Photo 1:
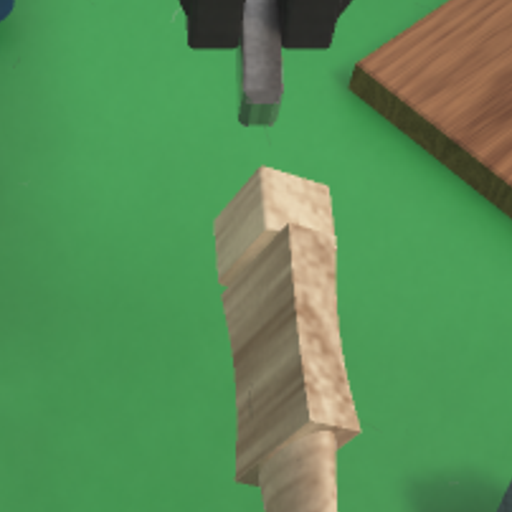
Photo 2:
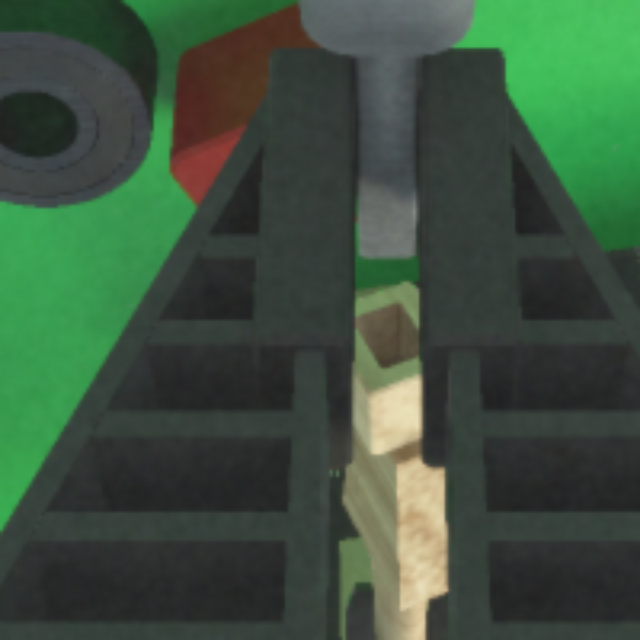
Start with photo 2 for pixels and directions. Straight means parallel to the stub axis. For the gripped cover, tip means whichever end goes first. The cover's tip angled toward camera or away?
away

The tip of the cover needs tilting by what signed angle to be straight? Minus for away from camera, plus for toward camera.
+9°

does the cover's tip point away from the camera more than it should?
yes

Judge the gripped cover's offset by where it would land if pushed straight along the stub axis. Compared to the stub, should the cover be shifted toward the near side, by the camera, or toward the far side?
Toward the far side, 2.2 mm.

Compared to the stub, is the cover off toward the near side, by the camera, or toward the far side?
Toward the near side, 2.2 mm.
